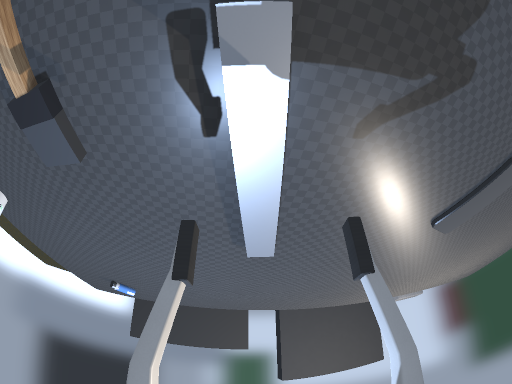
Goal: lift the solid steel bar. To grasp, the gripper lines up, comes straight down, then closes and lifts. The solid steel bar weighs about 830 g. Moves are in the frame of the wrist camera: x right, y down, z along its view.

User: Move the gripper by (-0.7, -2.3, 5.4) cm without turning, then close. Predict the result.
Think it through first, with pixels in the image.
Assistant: Open fingertips: (205, 186) and (310, 185)
Their height above the table: 0.5 cm
Way in: clear.
The fingers overlap it by 0.7 cm from their tips.
Width at the pads: 3.2 cm
Once gripped, the pads press on it head-on.
Weight: about 830 g
Center of mass: (259, 185), 0.2 cm horizontally from the middle of where it's gripped
The pads can hold that.
Answer: It's held firmly, and lifts cleanly.

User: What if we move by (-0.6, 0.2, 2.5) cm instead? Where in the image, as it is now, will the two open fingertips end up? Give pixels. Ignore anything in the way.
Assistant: (198, 222) and (322, 221)

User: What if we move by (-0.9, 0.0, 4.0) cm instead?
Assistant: (199, 217) and (312, 215)

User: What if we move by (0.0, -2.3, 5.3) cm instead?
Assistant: (214, 186) and (319, 185)

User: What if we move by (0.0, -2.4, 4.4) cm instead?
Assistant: (212, 184) and (322, 183)

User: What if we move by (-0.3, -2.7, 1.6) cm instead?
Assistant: (199, 178) and (330, 177)

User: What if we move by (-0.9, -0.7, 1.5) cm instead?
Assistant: (190, 210) and (322, 209)

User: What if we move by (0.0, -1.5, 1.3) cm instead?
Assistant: (202, 197) and (337, 195)
